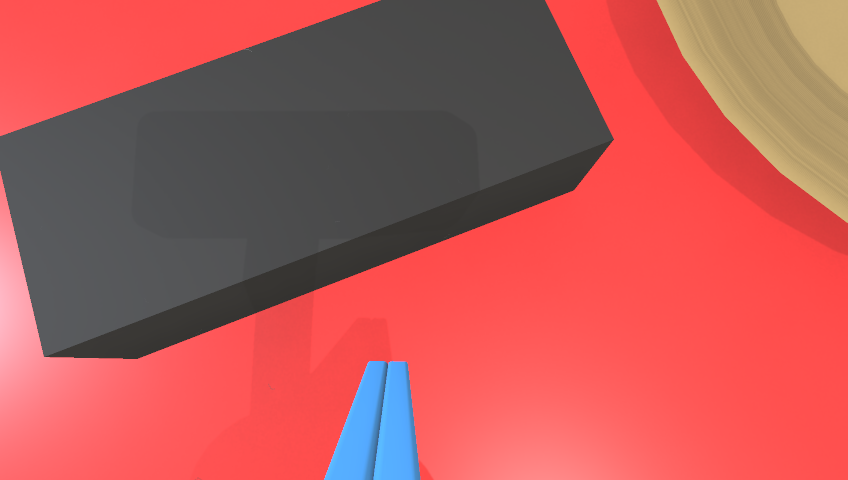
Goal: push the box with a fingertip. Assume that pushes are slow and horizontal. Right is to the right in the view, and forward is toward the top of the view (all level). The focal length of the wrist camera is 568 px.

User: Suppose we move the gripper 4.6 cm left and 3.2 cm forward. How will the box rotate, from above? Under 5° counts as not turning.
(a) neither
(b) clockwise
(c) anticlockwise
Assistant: b
